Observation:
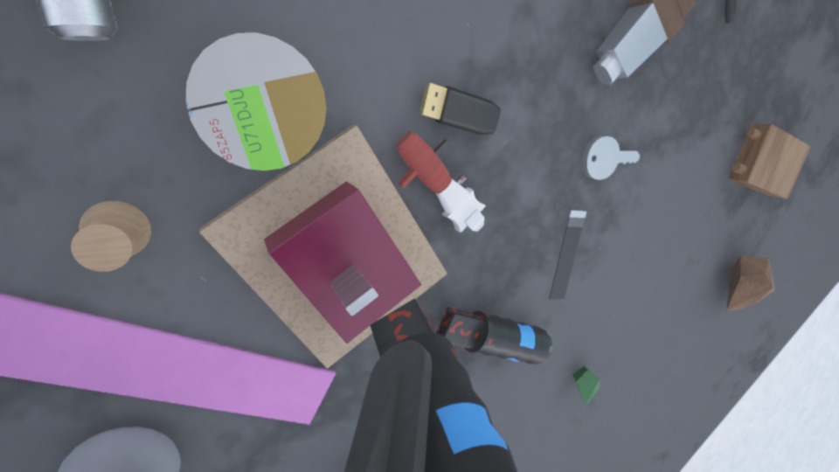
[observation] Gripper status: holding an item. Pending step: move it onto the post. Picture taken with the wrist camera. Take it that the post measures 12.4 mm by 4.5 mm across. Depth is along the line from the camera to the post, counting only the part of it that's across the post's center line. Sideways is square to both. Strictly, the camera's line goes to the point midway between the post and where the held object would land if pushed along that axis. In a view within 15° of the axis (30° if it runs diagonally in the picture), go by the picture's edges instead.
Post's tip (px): x=362, y=301
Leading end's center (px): x=398, y=320
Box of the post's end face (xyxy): [345, 287, 378, 316]
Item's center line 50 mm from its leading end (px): x=453, y=451
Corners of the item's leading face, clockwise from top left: x=369, y=324, x=414, y=297, x=426, y=315, x=382, y=342
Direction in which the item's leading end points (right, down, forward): [-0.30, -0.44, 0.85]
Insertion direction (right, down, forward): [-0.41, -0.29, 0.86]
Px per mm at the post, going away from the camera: 2.3
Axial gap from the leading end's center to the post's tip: 20.6 mm
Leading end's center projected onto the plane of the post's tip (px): x=377, y=294
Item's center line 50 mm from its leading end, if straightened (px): x=478, y=420
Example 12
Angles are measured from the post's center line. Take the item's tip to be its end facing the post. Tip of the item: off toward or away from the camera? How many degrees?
Toward, 4.1°
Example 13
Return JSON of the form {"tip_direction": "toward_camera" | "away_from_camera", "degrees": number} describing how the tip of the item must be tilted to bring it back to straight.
{"tip_direction": "away_from_camera", "degrees": 4.1}
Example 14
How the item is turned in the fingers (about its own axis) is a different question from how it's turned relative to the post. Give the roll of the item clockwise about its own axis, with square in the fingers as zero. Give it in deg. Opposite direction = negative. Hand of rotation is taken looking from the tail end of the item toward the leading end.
7.5
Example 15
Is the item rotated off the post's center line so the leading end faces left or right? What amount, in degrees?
Right, 10.2°
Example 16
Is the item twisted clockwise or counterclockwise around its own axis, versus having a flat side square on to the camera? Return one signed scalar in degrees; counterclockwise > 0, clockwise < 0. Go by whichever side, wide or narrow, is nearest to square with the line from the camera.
9.5
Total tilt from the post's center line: 11.0°
